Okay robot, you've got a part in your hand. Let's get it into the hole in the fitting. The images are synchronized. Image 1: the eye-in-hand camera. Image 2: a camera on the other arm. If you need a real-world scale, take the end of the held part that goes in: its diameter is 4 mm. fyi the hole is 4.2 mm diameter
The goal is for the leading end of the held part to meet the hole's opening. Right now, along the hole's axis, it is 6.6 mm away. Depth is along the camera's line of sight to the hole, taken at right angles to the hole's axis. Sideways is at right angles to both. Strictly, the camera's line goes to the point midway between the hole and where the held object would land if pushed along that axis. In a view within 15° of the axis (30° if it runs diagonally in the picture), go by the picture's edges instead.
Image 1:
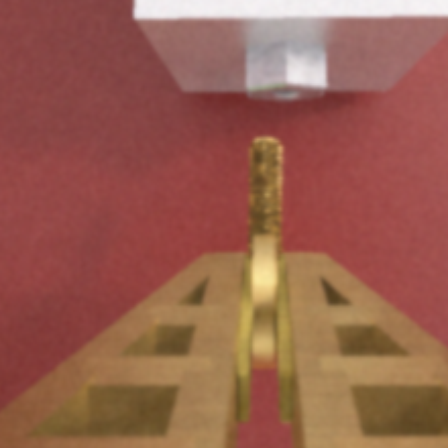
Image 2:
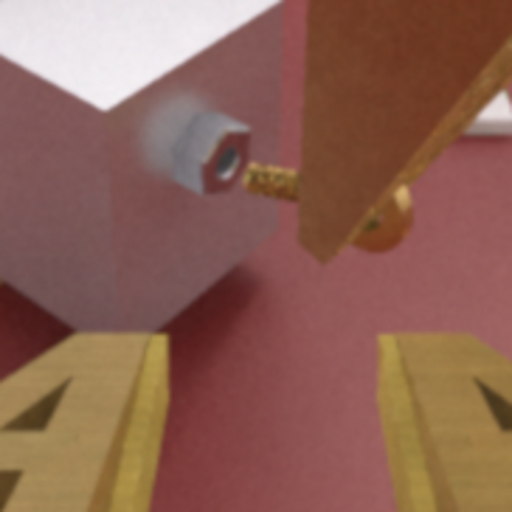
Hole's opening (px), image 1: [285, 94]
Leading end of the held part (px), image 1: [265, 144]
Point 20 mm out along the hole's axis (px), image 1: [288, 257]
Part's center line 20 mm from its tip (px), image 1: [264, 317]
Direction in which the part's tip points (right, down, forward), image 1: [0.01, -0.84, 0.54]
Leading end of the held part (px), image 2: [253, 178]
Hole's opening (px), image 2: [228, 162]
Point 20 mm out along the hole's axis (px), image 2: [348, 226]
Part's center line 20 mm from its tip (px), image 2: [374, 201]
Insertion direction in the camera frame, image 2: [-0.78, -0.32, 0.54]
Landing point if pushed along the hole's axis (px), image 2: [215, 158]
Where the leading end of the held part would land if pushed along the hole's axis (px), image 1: [265, 91]
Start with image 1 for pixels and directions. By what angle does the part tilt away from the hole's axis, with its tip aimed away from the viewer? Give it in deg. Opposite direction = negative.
19
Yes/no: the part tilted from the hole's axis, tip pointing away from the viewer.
Yes
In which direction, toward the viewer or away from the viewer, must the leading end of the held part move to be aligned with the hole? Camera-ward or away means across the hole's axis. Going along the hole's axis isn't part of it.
Away
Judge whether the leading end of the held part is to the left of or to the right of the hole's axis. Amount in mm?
Left, 2.6 mm
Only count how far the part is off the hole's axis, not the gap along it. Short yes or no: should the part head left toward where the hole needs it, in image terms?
No
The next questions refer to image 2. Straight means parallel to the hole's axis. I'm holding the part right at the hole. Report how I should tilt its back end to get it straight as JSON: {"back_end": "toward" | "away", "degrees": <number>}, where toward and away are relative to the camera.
{"back_end": "away", "degrees": 15}
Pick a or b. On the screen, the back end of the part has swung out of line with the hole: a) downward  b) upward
b
